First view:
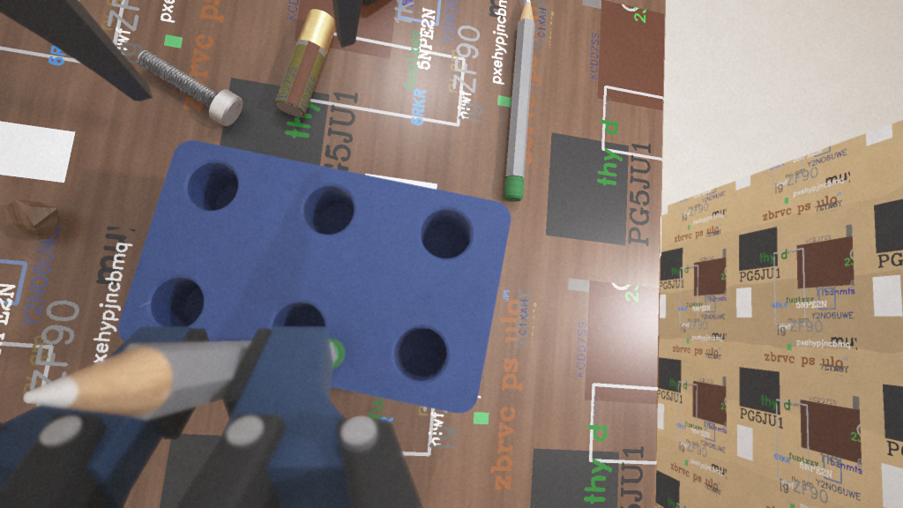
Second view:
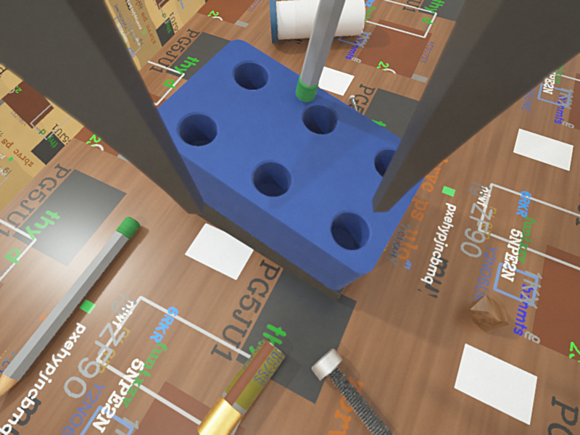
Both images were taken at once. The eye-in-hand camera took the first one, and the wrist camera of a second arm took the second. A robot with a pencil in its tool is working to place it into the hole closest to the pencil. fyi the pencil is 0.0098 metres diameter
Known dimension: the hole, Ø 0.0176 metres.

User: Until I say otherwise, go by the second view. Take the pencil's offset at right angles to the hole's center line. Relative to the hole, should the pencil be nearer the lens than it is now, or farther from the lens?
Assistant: Nearer
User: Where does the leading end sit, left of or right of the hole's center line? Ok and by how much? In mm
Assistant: 10.7 mm left
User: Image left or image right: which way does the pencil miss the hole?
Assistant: Image left
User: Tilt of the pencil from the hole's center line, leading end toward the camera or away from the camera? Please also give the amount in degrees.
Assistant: 0 deg
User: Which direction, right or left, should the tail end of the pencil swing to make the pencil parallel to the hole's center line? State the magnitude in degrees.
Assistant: 1 deg left
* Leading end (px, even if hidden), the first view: (330, 353)
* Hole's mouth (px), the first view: (297, 328)
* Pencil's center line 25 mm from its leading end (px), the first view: (308, 356)
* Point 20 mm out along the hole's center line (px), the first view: (277, 326)
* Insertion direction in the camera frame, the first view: [-0.02, 0.17, 0.98]
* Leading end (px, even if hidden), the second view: (304, 95)
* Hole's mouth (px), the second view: (320, 118)
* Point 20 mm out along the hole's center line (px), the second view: (330, 90)
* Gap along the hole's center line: 1.7 mm
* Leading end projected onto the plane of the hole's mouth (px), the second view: (304, 97)
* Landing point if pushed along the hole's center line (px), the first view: (332, 353)
